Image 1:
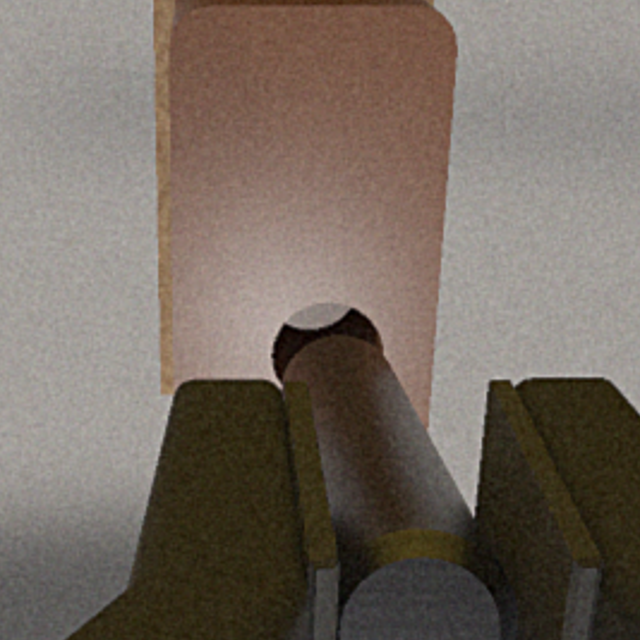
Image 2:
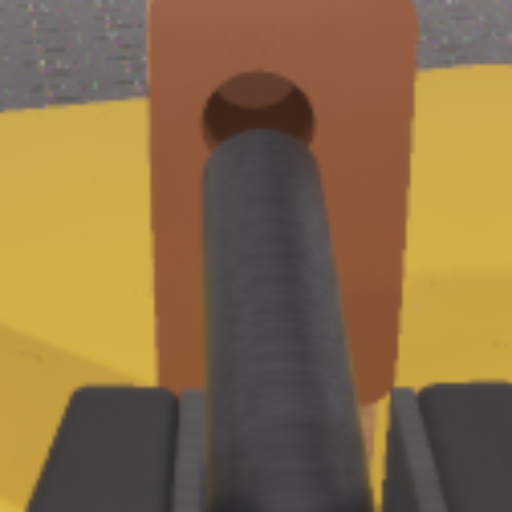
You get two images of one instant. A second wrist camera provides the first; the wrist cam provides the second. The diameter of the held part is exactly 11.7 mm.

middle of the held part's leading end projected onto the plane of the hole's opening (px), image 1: [327, 346]
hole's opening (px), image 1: [327, 354]
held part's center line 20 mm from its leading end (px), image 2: [271, 300]
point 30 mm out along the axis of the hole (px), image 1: [357, 483]

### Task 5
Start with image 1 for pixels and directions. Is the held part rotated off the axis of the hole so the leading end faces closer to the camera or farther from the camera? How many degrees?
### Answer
11° farther

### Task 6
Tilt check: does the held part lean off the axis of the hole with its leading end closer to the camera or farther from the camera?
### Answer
farther
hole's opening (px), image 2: [258, 125]
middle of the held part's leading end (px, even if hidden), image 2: [260, 173]
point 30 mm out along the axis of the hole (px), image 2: [266, 245]
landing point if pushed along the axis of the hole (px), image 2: [258, 133]

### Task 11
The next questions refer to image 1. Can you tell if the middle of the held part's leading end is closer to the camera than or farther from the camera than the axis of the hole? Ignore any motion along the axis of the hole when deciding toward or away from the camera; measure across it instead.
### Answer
closer
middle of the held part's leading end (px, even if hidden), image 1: [337, 389]
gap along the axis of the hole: 11.5 mm
